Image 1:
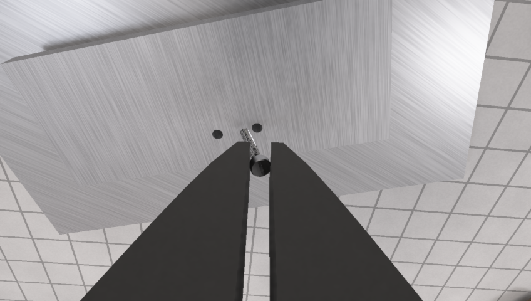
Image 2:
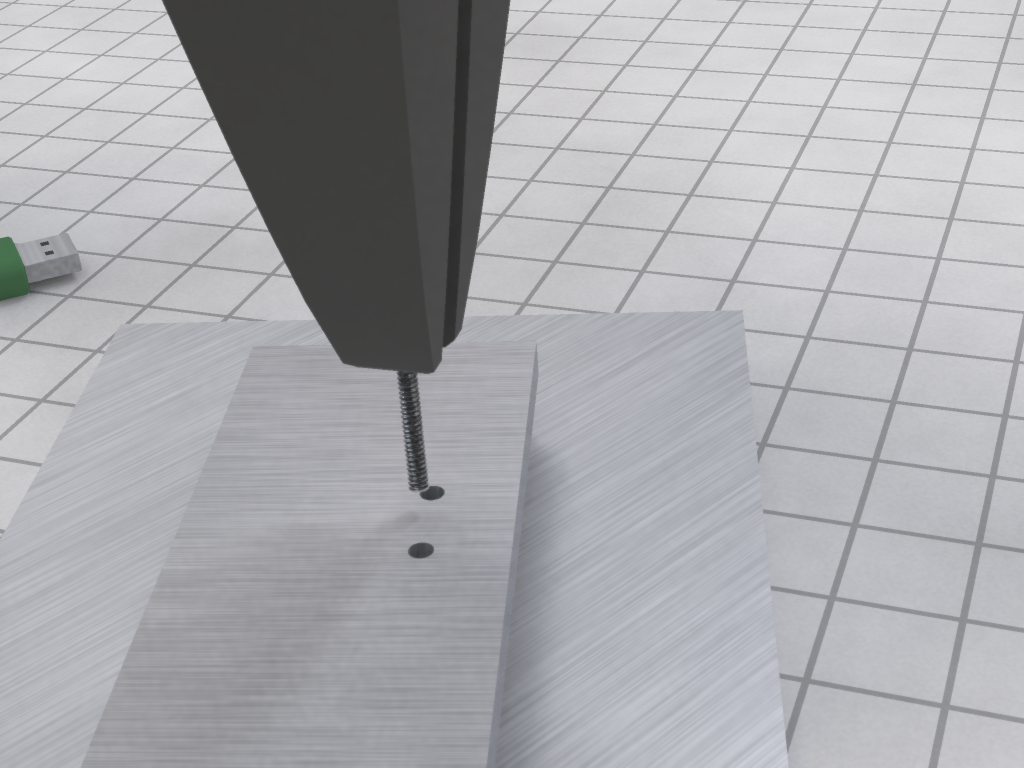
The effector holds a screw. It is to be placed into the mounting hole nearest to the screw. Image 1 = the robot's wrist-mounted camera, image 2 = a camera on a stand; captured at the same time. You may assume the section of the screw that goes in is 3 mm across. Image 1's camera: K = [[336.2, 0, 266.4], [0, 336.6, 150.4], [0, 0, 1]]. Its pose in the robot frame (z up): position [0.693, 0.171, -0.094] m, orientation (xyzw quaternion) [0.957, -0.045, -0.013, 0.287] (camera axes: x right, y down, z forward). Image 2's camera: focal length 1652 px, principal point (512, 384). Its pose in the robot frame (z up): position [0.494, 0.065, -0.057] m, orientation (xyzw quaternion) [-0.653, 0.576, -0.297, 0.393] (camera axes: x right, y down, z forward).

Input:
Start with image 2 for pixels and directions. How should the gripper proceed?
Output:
Tilt the screw's back end 15 degrees to the near side, pivoting on its tip. Move the screw 1.8 mm right and 3.6 mm to the far side. Then guide it straight in.
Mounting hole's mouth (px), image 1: (257, 127)
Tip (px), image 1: (244, 132)
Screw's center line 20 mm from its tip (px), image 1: (258, 162)
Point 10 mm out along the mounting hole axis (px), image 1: (256, 143)
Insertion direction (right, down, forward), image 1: [0.00, -0.55, 0.84]
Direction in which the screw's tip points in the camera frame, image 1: [-0.25, -0.46, 0.85]
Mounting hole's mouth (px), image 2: (432, 493)
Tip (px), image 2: (419, 489)
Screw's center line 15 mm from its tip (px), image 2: (408, 387)
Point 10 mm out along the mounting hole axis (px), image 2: (425, 434)
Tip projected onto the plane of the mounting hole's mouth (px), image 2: (421, 508)
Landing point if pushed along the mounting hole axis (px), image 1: (245, 126)
